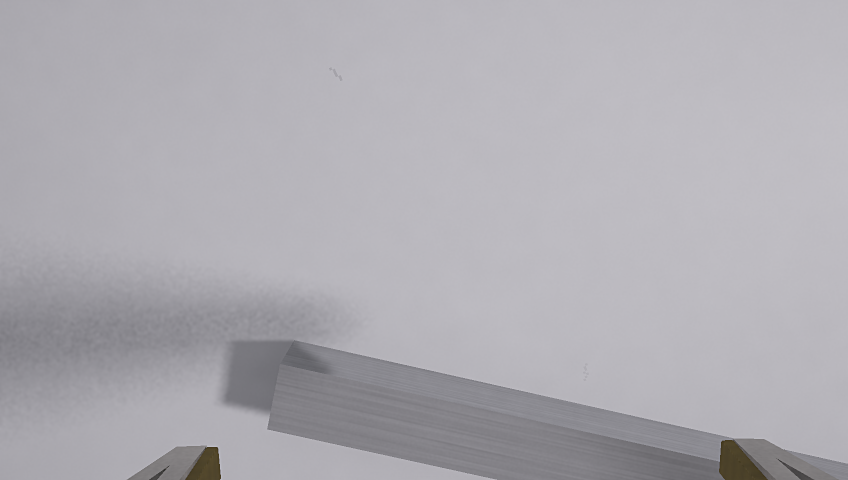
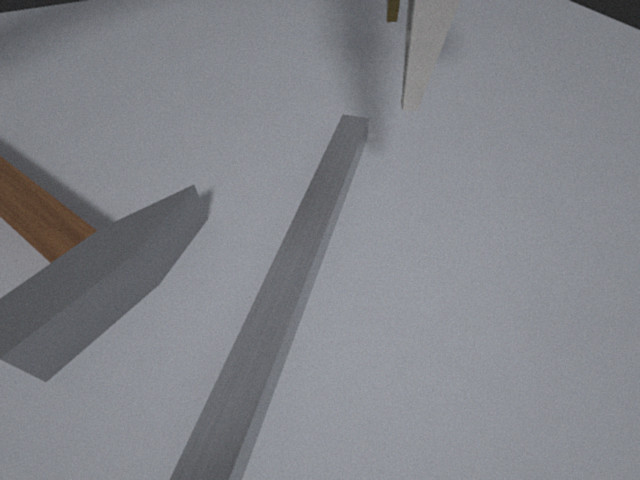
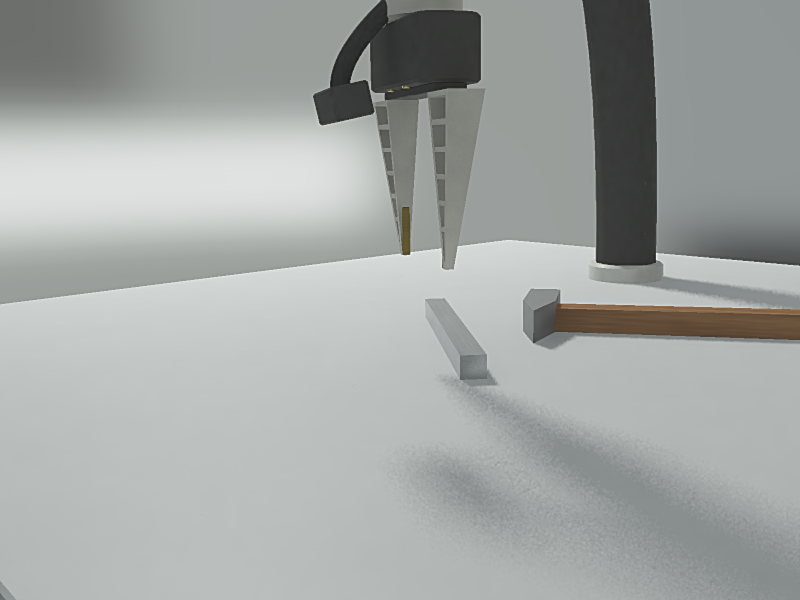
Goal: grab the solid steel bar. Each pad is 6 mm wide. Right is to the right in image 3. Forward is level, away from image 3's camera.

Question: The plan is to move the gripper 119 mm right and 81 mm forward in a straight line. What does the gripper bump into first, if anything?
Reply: Nothing
